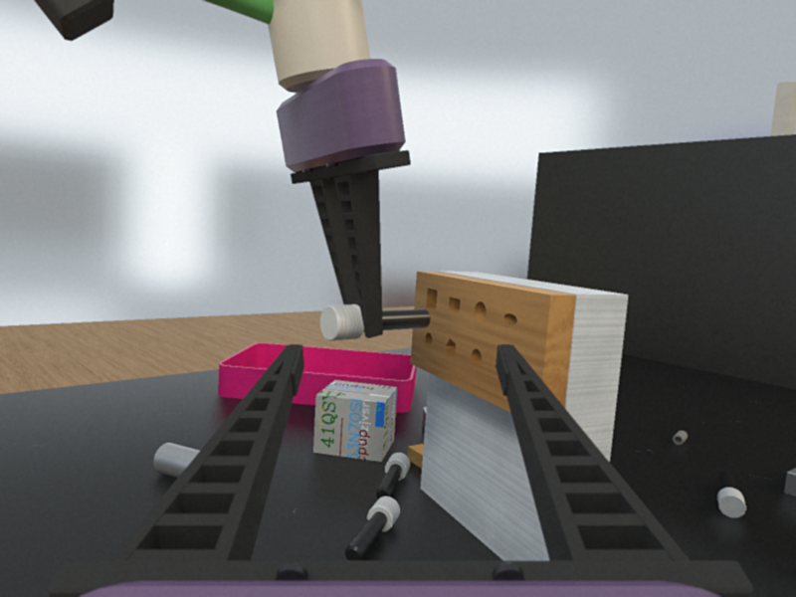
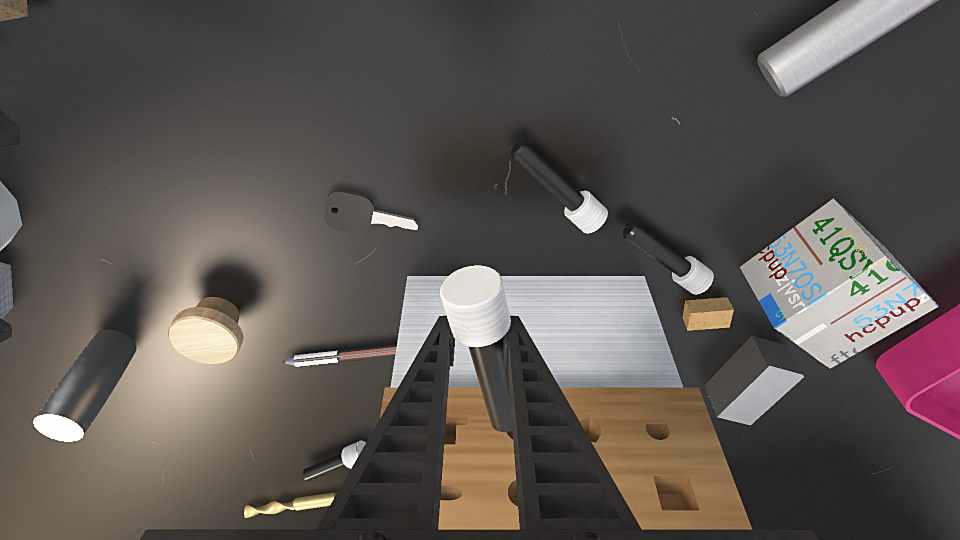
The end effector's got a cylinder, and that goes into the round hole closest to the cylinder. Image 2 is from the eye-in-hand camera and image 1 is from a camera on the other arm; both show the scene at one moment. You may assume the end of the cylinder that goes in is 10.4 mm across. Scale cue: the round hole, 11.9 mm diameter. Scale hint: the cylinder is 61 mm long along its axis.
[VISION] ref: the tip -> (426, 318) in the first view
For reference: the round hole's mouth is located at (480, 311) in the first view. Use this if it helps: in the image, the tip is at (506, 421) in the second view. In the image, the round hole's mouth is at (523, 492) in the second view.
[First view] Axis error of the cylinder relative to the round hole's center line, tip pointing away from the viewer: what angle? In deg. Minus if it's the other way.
10.5
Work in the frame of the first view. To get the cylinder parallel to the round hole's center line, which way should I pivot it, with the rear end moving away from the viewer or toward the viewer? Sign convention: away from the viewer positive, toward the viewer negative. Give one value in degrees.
10.5
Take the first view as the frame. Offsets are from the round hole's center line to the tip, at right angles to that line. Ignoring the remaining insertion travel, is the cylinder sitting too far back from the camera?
No.
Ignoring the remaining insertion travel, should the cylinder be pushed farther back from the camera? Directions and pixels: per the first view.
Yes.
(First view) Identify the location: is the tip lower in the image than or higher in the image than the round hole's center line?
Lower
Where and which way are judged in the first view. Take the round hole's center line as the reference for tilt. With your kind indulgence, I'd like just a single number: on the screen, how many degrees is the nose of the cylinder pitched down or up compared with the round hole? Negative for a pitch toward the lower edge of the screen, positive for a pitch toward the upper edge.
+1.7°
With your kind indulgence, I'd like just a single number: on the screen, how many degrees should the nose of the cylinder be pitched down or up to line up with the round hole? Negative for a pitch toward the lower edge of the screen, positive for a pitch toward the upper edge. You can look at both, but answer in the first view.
-1.7°
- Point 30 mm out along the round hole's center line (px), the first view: (436, 311)
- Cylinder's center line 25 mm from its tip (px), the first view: (389, 320)
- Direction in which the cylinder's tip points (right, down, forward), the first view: [0.79, -0.02, 0.61]
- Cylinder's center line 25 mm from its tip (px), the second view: (493, 372)
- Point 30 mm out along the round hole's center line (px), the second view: (527, 446)
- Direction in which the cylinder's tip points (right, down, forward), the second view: [0.18, 0.76, 0.62]
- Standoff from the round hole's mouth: 40.5 mm
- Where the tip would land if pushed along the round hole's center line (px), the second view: (502, 486)
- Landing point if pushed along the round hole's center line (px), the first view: (487, 318)
